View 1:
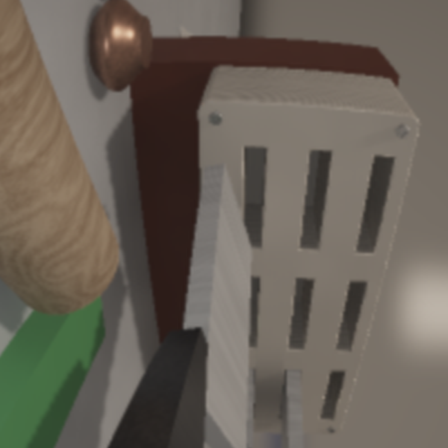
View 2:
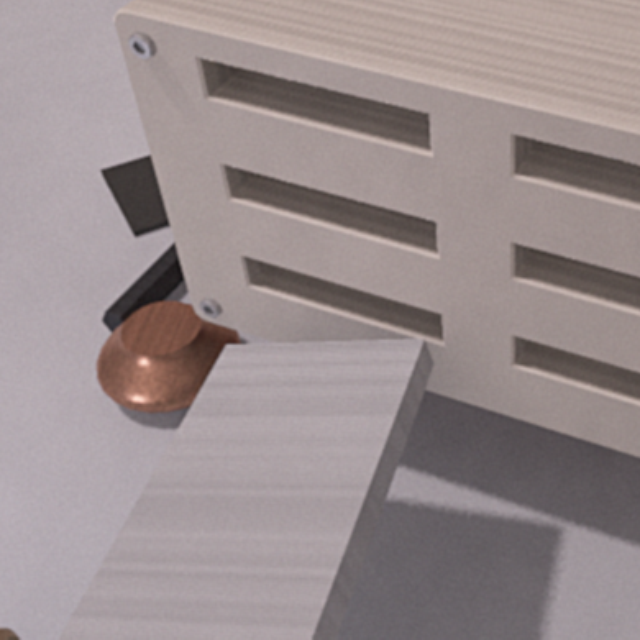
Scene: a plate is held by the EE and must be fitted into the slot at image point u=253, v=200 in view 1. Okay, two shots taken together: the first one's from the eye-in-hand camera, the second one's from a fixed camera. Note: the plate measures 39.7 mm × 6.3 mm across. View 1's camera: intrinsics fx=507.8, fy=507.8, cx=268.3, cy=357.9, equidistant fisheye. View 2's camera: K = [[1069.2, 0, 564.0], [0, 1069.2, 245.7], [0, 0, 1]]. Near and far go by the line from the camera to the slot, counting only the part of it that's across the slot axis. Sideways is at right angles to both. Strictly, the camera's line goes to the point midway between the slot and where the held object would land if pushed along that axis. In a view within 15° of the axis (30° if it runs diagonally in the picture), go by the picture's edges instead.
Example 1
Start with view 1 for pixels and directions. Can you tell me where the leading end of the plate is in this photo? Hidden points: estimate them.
(230, 210)
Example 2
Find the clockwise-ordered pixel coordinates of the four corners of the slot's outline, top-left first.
(244, 147), (266, 147), (261, 248), (241, 247)
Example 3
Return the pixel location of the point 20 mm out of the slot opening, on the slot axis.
(251, 232)
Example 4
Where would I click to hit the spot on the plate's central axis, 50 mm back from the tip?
(221, 335)
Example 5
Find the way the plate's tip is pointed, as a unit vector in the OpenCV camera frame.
[0.00, -0.86, 0.51]
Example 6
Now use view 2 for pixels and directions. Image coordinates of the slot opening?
(341, 300)
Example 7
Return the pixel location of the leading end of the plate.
(329, 353)
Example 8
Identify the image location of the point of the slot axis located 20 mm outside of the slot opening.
(282, 375)
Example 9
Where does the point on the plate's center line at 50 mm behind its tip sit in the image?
(217, 593)
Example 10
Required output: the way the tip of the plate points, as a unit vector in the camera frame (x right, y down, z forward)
[0.17, -0.64, 0.75]
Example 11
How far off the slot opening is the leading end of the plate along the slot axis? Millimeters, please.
6.5 mm
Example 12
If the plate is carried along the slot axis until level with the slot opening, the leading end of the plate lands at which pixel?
(346, 329)
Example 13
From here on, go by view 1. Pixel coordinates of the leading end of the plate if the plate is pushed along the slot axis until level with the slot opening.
(231, 200)
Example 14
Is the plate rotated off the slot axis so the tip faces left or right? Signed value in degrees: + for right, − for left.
-1
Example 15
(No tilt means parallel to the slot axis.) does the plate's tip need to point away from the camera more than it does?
yes
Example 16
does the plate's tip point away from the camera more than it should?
no
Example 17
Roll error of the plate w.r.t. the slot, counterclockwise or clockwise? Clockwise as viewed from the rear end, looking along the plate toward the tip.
Counterclockwise
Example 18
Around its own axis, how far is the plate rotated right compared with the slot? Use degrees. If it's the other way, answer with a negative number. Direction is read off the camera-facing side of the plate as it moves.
-14
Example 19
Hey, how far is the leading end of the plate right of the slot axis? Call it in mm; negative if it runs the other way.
-7.6
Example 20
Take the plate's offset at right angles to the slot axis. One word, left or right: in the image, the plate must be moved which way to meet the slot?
right
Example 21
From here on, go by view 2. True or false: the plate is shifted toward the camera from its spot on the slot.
False
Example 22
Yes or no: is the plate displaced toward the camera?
No
